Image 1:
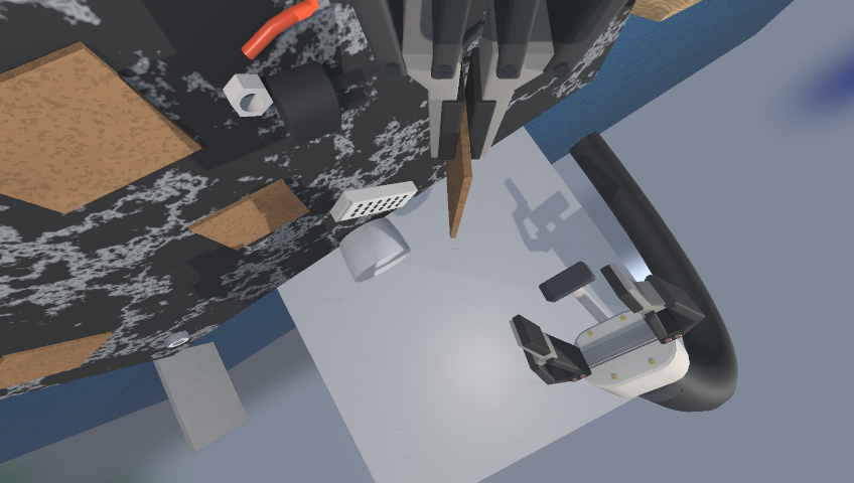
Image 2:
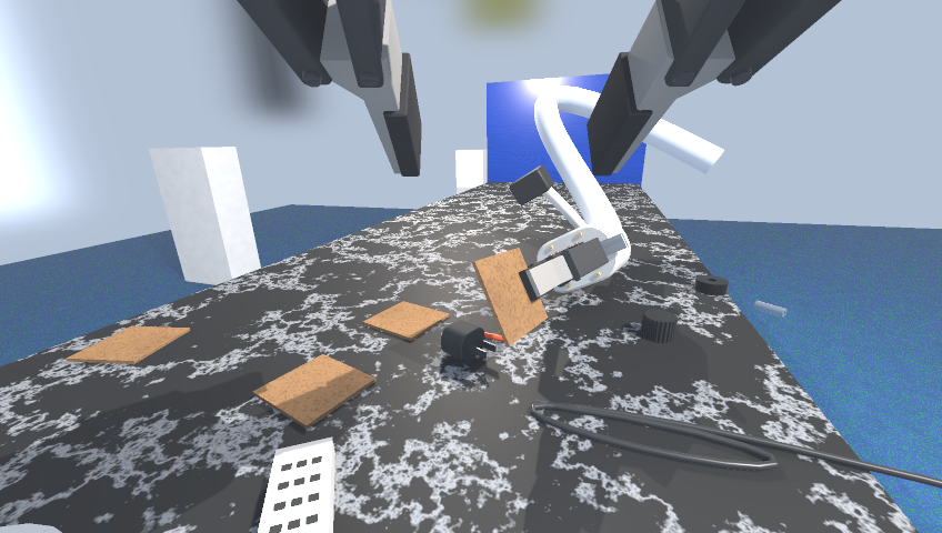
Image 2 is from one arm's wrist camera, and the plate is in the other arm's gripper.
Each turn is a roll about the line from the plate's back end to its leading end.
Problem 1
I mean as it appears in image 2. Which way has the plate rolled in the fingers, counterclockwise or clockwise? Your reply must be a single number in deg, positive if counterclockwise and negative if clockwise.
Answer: -2
